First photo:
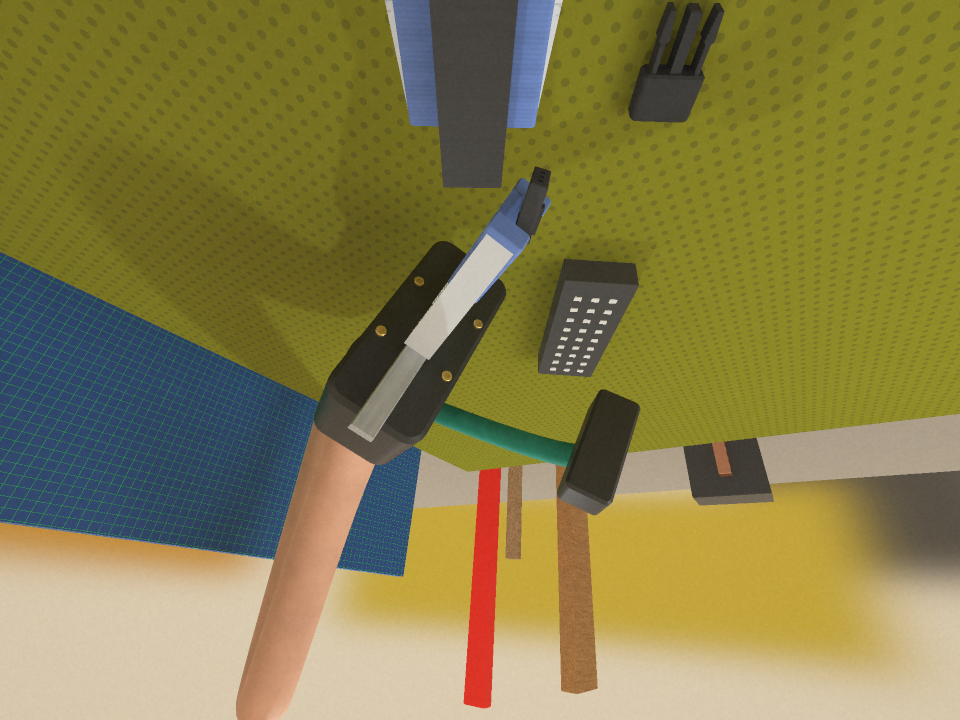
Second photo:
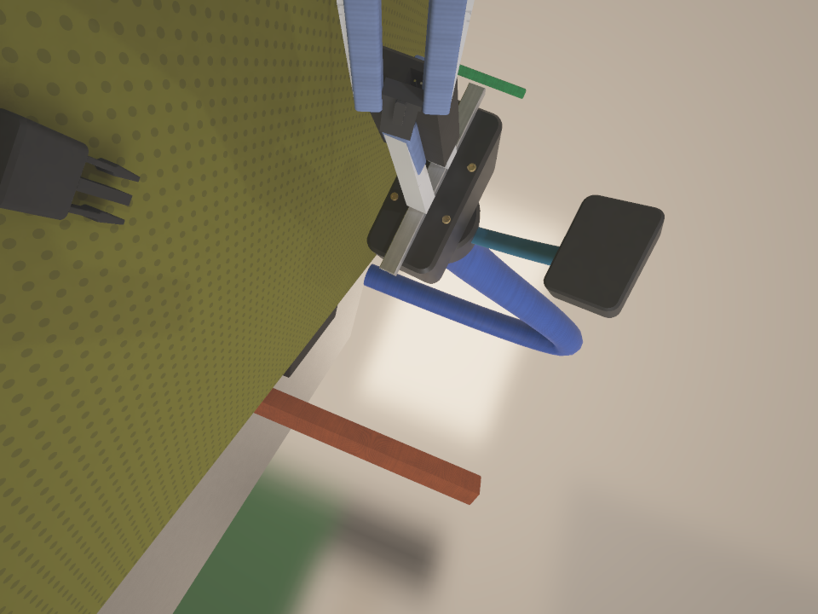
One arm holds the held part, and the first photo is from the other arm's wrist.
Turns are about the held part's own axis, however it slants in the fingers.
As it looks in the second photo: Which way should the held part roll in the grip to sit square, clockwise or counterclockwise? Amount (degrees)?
12 degrees counterclockwise

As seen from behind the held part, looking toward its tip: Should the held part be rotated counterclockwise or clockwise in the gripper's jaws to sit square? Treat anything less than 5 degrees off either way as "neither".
Counterclockwise
